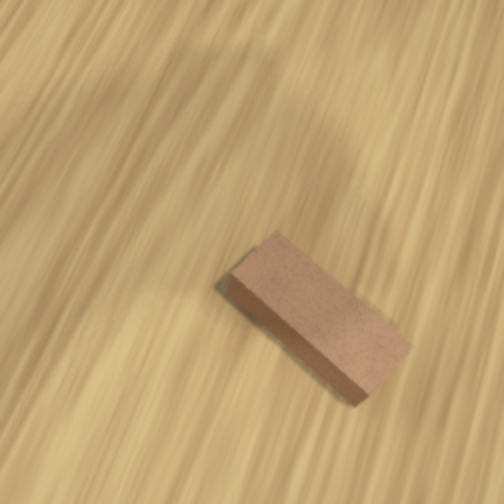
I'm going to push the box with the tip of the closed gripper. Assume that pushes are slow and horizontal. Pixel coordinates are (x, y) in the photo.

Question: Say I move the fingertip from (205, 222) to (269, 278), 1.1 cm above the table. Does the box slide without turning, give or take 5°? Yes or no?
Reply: Yes
